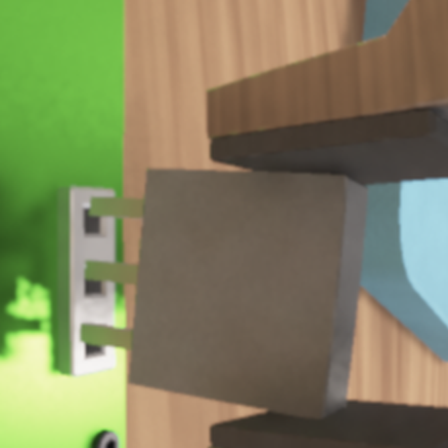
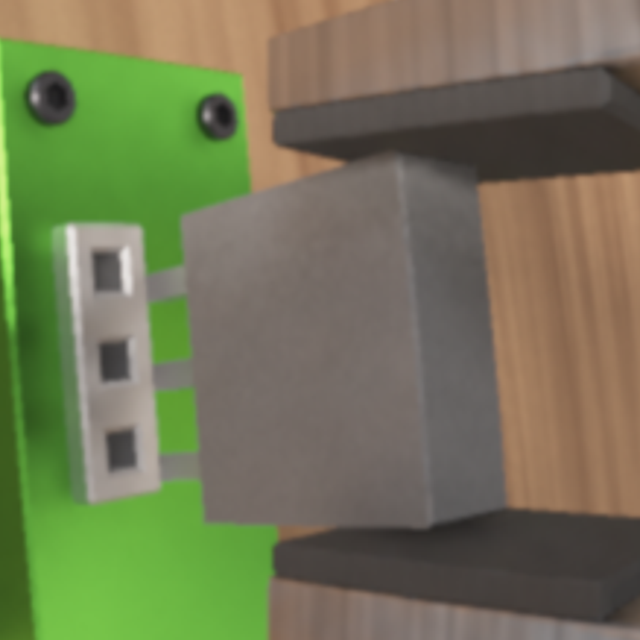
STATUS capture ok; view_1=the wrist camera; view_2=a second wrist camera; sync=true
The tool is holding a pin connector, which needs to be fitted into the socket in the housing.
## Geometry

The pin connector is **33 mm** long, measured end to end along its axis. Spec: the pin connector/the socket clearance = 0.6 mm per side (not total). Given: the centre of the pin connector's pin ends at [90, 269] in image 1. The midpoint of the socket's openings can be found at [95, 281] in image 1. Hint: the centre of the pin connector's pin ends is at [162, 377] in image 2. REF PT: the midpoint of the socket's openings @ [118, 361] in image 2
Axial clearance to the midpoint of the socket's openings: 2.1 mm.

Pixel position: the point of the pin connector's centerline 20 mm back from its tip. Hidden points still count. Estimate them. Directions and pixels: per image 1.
[234, 285]

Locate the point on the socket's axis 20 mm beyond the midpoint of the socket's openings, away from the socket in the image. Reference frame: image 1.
[226, 287]

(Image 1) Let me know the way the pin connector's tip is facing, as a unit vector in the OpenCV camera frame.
[-0.85, -0.11, 0.51]

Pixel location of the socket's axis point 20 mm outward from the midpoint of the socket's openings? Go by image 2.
[289, 352]

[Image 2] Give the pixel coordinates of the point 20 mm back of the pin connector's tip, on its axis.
[320, 355]

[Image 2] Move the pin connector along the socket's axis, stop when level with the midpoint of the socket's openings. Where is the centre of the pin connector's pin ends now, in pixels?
[147, 378]

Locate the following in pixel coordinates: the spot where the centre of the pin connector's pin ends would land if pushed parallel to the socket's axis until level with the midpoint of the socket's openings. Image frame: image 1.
[78, 269]

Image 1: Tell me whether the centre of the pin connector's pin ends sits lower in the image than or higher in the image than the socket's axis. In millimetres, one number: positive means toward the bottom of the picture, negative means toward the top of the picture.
-1.5

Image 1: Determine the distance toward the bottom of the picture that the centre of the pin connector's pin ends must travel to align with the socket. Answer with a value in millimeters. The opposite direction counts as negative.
1.5

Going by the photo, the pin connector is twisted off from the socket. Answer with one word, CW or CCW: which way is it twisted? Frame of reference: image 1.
CW

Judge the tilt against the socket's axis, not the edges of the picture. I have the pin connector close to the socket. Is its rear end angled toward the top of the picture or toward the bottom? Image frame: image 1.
Bottom

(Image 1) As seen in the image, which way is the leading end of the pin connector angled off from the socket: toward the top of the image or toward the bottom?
top

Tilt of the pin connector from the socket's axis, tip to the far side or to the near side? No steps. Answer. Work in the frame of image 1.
Near side

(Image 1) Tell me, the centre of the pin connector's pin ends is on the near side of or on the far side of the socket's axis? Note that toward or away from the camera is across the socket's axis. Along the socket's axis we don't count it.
Near side

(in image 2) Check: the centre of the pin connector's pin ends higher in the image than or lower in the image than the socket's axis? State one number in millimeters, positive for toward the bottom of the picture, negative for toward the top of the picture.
1.6

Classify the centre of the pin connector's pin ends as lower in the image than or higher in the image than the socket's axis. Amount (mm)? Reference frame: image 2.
Lower, 1.6 mm
